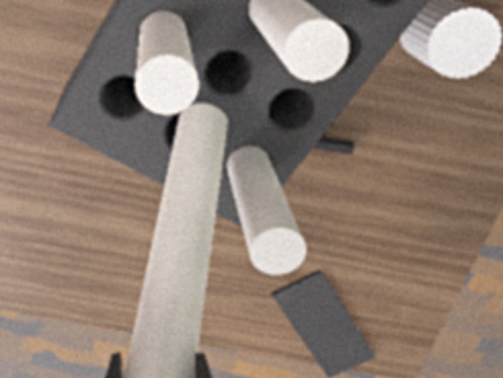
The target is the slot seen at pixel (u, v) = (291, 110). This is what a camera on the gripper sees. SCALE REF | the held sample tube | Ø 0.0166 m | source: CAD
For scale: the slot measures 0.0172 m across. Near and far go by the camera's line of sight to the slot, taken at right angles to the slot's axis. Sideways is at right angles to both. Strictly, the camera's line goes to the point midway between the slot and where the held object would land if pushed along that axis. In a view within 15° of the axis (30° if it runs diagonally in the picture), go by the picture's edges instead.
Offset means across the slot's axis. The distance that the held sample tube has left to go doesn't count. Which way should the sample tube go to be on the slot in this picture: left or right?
right
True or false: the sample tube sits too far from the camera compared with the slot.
False
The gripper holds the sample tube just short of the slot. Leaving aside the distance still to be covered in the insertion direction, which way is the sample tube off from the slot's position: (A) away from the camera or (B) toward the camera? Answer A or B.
B
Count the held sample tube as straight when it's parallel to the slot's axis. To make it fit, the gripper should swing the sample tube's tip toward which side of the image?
Left
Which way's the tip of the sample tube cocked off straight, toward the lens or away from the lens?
Toward
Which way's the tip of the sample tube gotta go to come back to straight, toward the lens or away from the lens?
Away
